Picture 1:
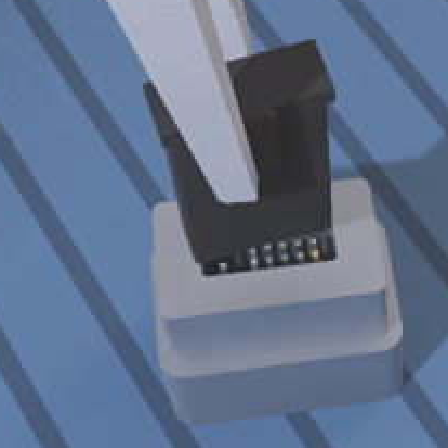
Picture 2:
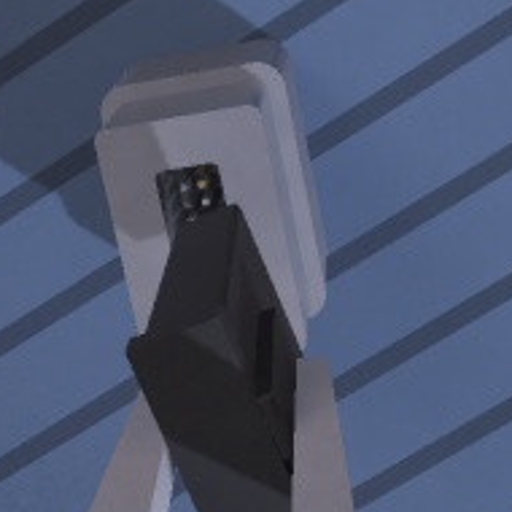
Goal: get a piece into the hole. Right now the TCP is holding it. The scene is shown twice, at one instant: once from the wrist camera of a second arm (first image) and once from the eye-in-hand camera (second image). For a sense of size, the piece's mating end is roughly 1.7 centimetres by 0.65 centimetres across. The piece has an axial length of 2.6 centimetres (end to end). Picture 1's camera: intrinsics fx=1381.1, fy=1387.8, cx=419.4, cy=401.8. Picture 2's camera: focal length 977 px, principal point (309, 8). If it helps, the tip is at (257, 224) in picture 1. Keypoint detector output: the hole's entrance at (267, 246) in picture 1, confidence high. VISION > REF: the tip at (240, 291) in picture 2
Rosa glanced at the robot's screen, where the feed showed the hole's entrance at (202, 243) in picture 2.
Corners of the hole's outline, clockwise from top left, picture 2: (153, 172), (217, 161), (249, 312), (187, 322)
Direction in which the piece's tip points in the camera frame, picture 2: [-0.02, -0.15, 0.99]
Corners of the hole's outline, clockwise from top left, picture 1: (197, 233), (331, 216), (338, 260), (201, 277)
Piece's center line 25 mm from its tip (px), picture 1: (239, 90)
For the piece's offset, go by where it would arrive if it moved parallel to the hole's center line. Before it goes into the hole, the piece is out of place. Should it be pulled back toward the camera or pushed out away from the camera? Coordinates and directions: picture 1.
Pushed out
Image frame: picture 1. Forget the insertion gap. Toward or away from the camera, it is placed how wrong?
Too much toward the camera
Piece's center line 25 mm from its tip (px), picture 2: (223, 445)
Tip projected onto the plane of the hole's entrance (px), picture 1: (266, 281)
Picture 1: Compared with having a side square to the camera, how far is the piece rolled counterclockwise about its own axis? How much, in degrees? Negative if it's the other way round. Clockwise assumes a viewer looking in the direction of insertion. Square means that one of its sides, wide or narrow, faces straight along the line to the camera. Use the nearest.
11
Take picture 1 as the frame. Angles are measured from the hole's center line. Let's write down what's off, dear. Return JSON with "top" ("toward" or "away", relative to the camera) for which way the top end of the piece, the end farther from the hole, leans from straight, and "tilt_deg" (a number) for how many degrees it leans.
{"top": "toward", "tilt_deg": 3}
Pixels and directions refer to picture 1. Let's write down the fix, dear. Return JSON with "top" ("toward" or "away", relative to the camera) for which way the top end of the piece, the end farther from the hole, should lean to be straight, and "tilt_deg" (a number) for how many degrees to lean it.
{"top": "away", "tilt_deg": 3}
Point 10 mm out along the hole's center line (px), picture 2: (188, 284)
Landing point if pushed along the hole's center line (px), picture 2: (251, 240)
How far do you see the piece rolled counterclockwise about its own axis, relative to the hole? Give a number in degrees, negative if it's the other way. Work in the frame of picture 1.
11
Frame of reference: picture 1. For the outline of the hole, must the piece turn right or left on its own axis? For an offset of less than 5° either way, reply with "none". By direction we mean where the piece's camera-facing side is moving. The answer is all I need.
Left
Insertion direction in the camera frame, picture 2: [0.03, -0.17, 0.99]
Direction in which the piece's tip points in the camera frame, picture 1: [-0.03, 0.44, 0.90]
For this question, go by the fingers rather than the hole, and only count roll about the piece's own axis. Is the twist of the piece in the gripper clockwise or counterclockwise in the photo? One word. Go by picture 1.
counterclockwise
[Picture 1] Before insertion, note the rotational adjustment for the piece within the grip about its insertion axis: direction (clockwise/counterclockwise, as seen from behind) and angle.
Clockwise, 20°
